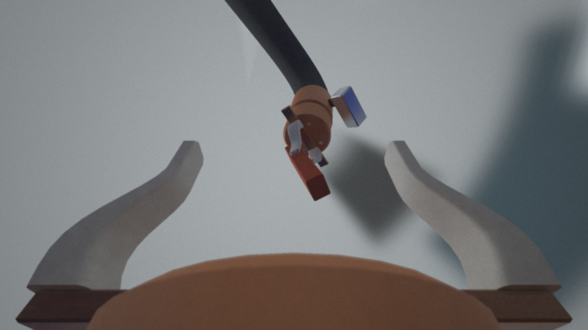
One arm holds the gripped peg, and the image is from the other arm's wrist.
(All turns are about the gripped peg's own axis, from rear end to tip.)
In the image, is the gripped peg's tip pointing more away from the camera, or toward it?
toward
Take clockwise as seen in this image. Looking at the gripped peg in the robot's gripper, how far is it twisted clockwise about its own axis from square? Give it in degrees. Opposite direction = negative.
11
